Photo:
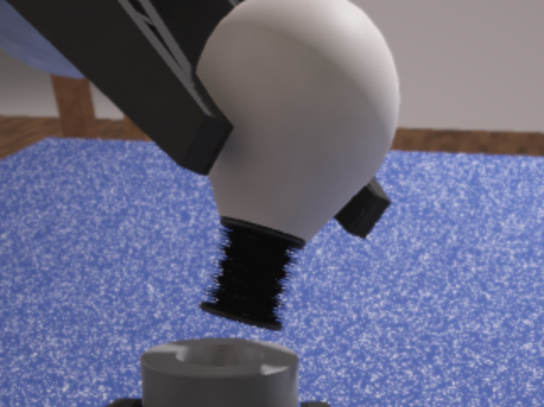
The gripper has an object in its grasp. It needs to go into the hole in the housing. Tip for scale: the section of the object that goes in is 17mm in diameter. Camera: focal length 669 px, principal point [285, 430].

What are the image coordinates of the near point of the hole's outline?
[219, 366]
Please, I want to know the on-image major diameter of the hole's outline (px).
89 px
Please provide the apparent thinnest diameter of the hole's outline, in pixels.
22 px
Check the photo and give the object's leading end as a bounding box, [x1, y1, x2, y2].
[200, 308, 279, 331]
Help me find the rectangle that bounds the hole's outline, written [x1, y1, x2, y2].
[175, 344, 264, 366]
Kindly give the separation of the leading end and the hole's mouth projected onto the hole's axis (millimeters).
8.2 mm
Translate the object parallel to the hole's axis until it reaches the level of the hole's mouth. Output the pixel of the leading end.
[240, 361]
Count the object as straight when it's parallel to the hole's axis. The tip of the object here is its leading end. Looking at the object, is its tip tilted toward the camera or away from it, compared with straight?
toward
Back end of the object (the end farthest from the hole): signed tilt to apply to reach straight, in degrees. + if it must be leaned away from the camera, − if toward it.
-7.0°
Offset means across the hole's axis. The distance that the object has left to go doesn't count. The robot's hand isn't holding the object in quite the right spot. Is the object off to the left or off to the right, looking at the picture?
It's off to the right.
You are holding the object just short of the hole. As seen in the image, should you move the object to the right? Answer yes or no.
No
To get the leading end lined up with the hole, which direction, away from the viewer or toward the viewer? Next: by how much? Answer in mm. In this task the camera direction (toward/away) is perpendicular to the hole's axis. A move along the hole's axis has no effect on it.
away, 5.8 mm
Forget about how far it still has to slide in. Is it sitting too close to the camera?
Yes
